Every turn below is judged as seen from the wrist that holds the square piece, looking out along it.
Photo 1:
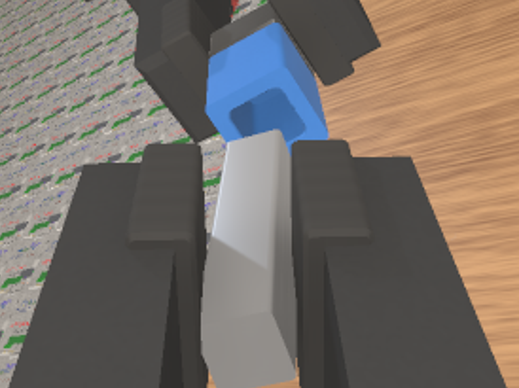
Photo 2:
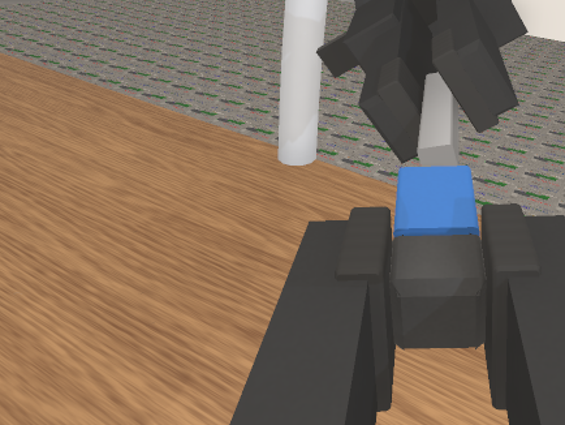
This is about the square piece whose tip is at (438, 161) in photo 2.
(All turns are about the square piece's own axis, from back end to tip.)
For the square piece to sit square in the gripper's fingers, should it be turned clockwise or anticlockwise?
Clockwise
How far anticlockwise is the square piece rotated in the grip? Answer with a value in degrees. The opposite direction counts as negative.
18
